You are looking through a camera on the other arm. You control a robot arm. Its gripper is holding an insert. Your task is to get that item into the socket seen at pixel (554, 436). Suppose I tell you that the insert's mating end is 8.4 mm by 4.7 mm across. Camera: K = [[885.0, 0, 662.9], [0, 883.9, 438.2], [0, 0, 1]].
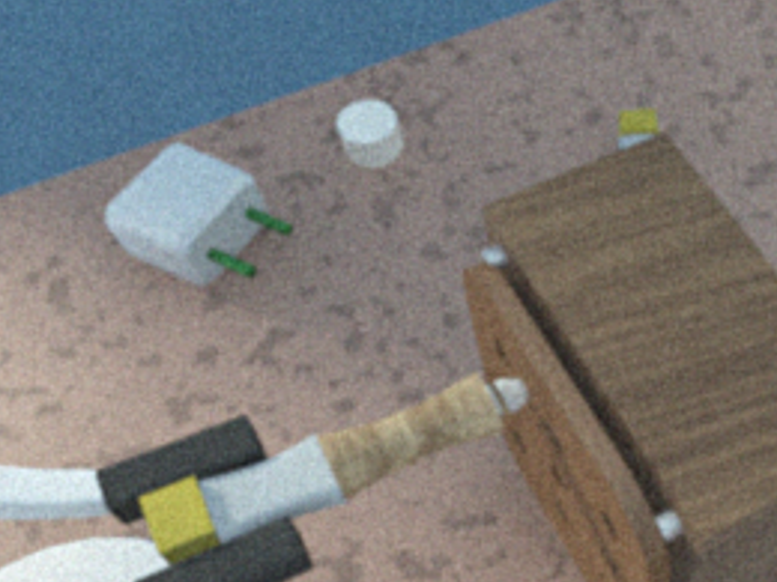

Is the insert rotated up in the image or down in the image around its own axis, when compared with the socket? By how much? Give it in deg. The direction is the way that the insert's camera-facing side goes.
Unclear from this view: somewhere between 26 deg up and 10 deg down. A closer look or another angle would help.
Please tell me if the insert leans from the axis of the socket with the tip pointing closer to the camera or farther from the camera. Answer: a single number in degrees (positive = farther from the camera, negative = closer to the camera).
2
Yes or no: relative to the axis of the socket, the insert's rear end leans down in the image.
no
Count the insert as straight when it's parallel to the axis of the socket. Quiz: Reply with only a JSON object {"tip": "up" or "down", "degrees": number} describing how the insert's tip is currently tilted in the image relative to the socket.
{"tip": "down", "degrees": 3}
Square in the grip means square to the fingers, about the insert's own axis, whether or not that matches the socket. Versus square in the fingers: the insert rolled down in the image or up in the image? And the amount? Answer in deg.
Unclear from this view: somewhere between 27 deg up and 9 deg down. A closer look or another angle would help.
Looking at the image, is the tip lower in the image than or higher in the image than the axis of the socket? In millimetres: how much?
higher, 12.0 mm
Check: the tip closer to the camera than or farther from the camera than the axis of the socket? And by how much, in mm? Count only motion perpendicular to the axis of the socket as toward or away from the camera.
Unclear from this view: probably between 1.0 mm farther and 16.0 mm farther. A closer look or another angle would help.
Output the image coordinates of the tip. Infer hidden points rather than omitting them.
(523, 388)
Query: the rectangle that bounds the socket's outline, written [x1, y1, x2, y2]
[544, 419, 564, 453]
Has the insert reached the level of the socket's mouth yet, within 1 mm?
yes
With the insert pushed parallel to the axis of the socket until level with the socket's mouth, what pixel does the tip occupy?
(524, 388)
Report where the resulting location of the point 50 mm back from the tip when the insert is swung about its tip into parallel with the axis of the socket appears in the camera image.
(300, 496)
